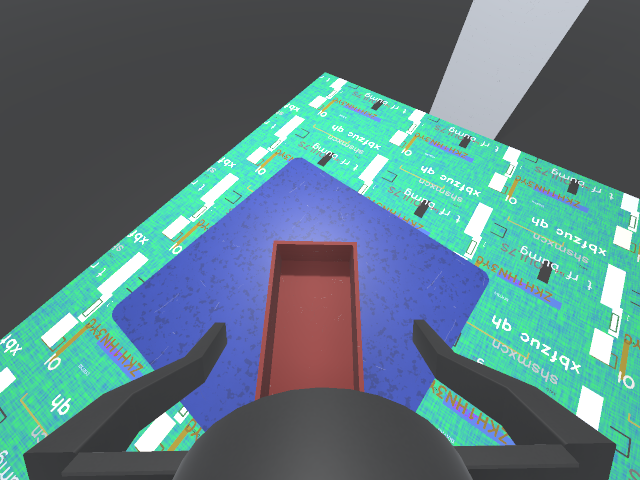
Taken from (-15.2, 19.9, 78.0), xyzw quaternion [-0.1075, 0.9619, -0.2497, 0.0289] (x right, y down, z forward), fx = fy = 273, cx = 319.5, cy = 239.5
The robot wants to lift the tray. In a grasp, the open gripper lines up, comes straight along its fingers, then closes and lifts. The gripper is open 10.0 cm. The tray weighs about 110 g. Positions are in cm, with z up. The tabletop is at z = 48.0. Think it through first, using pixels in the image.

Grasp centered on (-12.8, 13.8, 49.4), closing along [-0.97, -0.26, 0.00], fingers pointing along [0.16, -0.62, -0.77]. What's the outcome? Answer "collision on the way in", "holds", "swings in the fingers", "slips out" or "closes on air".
Open fingertips: (262, 322) and (359, 318)
Their height above the table: 1.4 cm
Way in: clear.
The fingers overlap it by 4.5 cm from their tips.
Width at the pads: 8.9 cm
Once gripped, the pads press on it head-on.
Weight: about 110 g
Center of mass: (313, 320)
The pads can hold that.
Answer: holds
